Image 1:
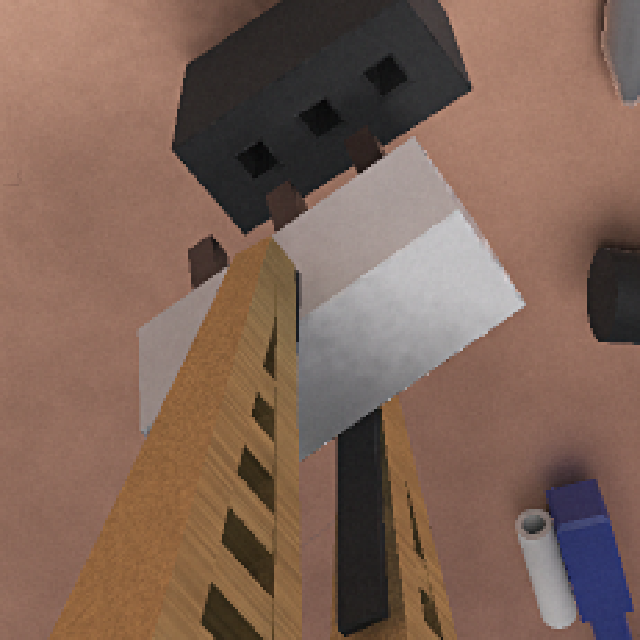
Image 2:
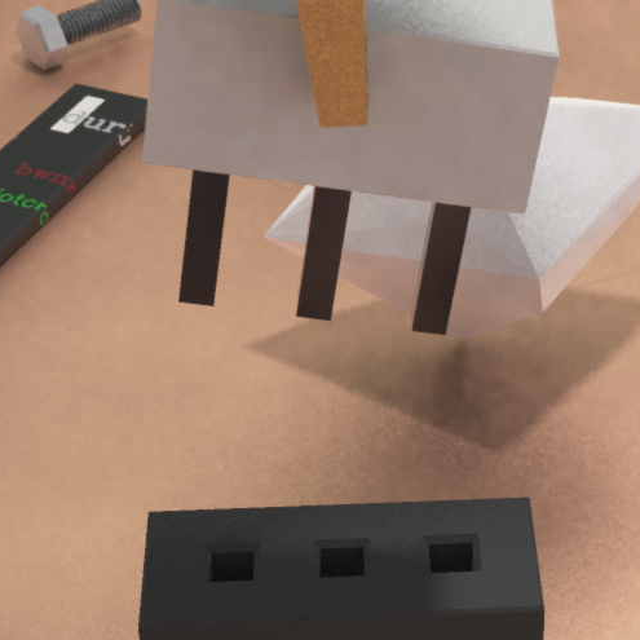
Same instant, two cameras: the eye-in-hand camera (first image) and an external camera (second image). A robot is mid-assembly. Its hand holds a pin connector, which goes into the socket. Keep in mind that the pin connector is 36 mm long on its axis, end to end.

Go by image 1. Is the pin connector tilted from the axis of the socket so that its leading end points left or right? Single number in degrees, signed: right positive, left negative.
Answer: -8
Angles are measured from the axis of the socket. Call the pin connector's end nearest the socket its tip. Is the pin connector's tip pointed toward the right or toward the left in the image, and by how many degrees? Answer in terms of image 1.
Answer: Toward the left, 8°
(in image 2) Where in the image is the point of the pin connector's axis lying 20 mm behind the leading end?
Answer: (339, 143)
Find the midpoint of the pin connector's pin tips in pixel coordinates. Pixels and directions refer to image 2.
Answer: (313, 308)
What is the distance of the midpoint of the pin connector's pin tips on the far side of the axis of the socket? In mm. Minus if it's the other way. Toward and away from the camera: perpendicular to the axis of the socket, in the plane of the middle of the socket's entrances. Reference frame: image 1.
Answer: -4.5
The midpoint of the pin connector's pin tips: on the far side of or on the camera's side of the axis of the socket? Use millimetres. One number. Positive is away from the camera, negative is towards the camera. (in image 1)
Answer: -4.5
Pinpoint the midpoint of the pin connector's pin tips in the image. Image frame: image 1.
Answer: (285, 197)
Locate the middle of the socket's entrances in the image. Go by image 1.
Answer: (321, 120)
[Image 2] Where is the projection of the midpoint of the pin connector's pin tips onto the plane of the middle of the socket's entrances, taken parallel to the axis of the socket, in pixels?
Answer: (323, 518)
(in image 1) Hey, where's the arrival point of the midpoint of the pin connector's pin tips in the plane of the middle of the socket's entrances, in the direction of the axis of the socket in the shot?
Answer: (284, 95)
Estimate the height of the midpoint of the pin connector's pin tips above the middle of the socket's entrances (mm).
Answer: 28.5 mm
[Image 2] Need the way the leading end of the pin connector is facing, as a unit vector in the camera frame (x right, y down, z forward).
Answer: [-0.19, 0.79, 0.58]
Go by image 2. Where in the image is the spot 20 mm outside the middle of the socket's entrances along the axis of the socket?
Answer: (336, 412)
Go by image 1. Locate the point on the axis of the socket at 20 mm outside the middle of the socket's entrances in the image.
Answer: (325, 191)
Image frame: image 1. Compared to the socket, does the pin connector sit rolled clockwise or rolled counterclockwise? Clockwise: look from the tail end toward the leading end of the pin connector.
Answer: Clockwise
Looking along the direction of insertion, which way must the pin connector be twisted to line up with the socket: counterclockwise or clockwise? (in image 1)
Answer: counterclockwise
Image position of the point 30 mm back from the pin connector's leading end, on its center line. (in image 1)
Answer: (325, 331)
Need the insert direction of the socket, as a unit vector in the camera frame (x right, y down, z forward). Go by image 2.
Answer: [-0.03, 0.80, 0.60]
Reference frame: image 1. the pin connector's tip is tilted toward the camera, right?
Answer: no
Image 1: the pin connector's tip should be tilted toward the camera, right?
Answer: yes
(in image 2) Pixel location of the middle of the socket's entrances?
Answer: (341, 557)
